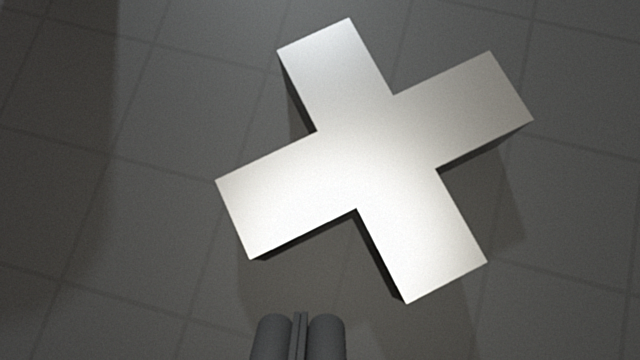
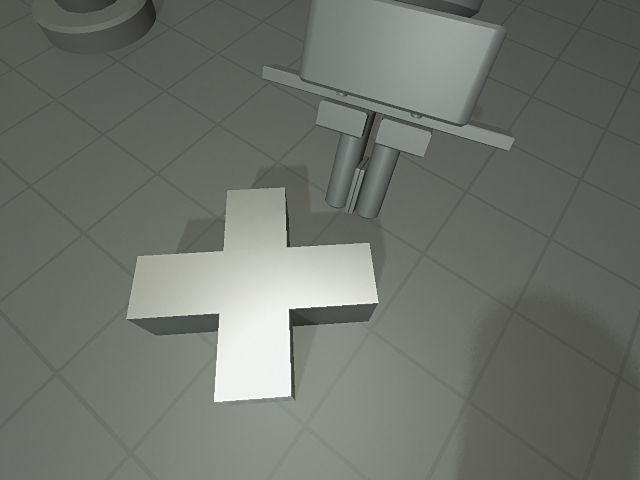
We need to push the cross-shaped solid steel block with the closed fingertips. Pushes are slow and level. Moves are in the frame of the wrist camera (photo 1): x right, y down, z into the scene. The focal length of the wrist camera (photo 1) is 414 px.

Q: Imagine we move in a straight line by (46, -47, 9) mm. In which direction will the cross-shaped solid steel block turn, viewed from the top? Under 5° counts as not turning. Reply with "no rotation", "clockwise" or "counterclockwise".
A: counterclockwise

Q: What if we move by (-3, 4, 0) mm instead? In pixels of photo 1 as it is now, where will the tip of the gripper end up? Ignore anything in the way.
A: (291, 349)

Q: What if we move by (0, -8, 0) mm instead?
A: (301, 314)

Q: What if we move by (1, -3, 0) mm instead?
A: (304, 329)
